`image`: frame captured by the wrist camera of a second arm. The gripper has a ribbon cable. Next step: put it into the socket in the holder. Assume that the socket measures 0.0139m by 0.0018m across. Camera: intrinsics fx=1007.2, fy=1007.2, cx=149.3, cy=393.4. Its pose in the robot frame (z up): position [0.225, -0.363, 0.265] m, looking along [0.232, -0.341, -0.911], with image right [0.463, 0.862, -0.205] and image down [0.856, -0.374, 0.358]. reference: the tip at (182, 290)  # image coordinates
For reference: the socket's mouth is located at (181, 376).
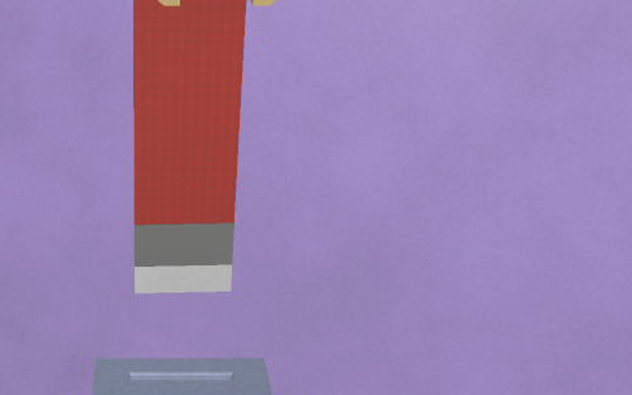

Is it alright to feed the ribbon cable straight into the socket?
Not yet. Swing the ribbon cable's rear end 6° further from the camera, pivoting on its tip. Roll it 3° clockwise, as seen from its rear end. Shift the ribbon cable 0.49 cm nearer to the camera. Then slide it straight in.

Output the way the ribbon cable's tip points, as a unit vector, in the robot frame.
[0.84, -0.50, -0.20]
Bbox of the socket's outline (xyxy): [130, 373, 232, 379]
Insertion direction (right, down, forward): [0.00, 0.89, 0.46]
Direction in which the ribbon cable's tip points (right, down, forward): [0.00, 0.83, 0.55]
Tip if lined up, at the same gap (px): (182, 304)
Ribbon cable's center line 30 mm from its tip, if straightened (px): (186, 62)
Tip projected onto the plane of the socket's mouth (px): (181, 360)
